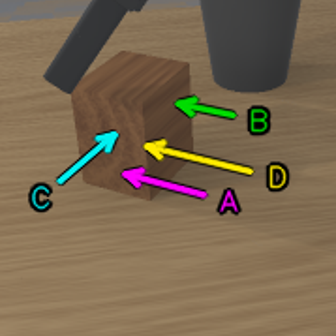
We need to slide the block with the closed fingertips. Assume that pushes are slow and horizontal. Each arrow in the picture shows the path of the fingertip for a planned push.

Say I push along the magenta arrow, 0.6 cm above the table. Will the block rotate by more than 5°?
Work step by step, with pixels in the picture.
The push goes from [203, 194] to [125, 174].
In the picture, it goes mostly left.
The center of mass is at [135, 123]. Projected to the push's height, it's at [139, 158].
The push's line passes below the center of mass.
Pushing left, below the center of mass, turns it clockwise.
Answer: Yes
